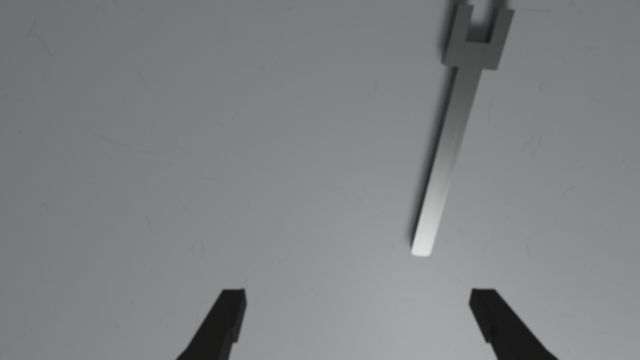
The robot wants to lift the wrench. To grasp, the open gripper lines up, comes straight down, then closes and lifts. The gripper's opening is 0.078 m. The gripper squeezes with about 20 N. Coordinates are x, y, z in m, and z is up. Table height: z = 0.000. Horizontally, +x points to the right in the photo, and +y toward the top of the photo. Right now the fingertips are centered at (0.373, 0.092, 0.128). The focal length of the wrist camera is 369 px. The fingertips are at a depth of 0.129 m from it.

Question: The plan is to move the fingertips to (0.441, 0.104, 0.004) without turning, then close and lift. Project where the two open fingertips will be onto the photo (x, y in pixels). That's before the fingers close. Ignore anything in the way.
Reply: (390, 139) and (514, 138)

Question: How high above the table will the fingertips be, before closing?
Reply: 0.004 m

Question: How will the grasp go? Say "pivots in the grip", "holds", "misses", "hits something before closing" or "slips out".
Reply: holds

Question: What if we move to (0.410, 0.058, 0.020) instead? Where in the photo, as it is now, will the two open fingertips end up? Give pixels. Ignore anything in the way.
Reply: (339, 214) and (459, 213)

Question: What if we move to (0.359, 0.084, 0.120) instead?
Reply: (215, 294) and (420, 294)

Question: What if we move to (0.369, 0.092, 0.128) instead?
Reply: (237, 295) and (460, 295)

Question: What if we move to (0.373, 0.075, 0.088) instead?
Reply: (266, 260) and (433, 260)
